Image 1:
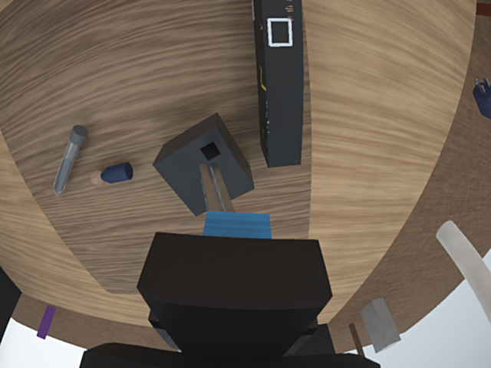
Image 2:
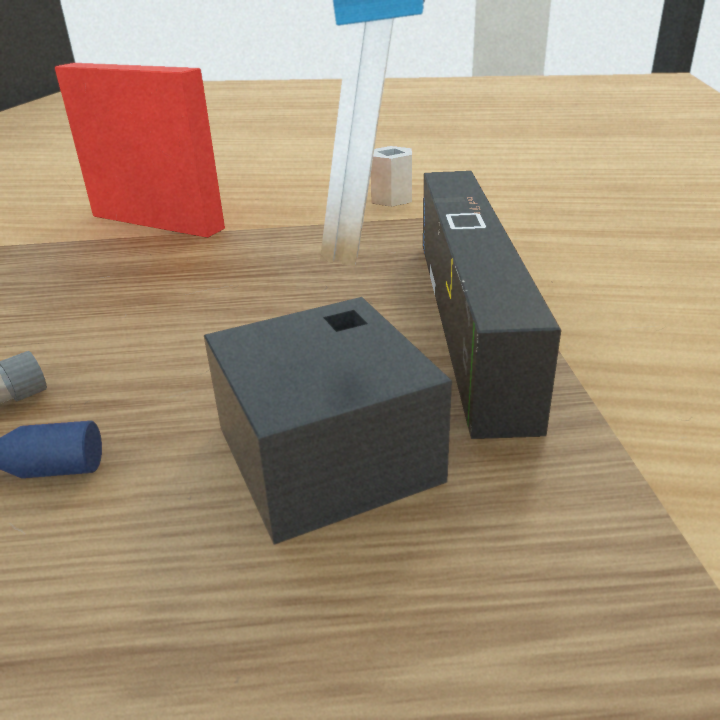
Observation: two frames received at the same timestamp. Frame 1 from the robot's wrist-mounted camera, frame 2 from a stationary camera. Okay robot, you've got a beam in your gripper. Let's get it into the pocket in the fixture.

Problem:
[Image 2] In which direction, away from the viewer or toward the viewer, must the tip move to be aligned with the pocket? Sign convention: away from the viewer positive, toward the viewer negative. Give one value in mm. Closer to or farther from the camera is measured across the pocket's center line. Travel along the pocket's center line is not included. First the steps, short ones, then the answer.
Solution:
Image 2: tip at (339, 257), pocket at (345, 320)
Image 1: tip at (208, 171), pocket at (210, 151)
Let g be the gap along the axis, d the offset away from image 2's camera, and s the offset to the right in image 2
s ≈ -0.7 mm
In image 2 it looks 18.3 mm out along the axis: 0.88 g + 0.48 d = 18.3
In image 1 it looks 11.8 mm out along the axis: 0.43 g - 0.87 d - 0.25 s = 11.8
Solving: g = 22.1 mm, d = -2.4 mm
Final answer: 2.4
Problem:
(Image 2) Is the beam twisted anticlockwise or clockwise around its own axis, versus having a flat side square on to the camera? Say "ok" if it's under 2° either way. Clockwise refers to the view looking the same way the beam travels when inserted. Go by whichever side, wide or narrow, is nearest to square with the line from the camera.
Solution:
Clockwise
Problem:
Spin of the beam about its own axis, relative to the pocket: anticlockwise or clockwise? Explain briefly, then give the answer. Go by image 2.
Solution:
Across its tip, its midline runs from (322, 254) to (356, 260)
Matched to the pocket, that would run from (323, 258) to (355, 257)
So it's rolled about 31° clockwise
Final answer: Clockwise
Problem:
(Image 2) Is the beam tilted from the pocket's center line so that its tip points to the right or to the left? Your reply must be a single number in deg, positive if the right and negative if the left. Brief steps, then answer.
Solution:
Tip at (339, 257)
50 mm back along its center line: (365, 72)
If it were straight, that would be at (329, 72)
The difference has a component of 36.4 px to the right
At about 3.96 px/mm, that's 36.4 / 3.96 = 9.2 mm
Its back end leans asin(9.2 / 50) = 11° that way, so its tip points to the left
Final answer: -11
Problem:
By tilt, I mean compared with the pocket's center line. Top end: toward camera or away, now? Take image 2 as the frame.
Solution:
away
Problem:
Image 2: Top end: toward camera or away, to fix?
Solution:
toward
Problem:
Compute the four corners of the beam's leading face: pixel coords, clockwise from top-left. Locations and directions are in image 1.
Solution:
(199, 164), (216, 162), (216, 177), (200, 179)
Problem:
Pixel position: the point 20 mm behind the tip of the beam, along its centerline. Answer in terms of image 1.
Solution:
(212, 187)
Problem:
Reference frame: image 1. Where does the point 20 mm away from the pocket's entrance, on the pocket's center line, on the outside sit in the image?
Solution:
(208, 165)
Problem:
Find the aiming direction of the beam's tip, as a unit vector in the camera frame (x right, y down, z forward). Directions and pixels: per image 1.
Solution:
[-0.25, -0.47, 0.85]
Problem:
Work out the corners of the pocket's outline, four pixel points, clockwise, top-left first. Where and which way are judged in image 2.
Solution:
(322, 317), (353, 309), (368, 323), (336, 332)
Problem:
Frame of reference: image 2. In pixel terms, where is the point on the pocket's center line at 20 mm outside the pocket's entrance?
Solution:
(342, 260)
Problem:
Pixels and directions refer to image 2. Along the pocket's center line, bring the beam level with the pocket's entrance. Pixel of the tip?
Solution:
(343, 324)
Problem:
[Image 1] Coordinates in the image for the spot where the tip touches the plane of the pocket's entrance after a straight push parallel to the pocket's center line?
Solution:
(210, 154)
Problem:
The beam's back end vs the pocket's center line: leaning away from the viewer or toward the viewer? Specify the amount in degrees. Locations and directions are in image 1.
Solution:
6° toward
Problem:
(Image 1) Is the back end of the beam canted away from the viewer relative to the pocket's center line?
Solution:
No
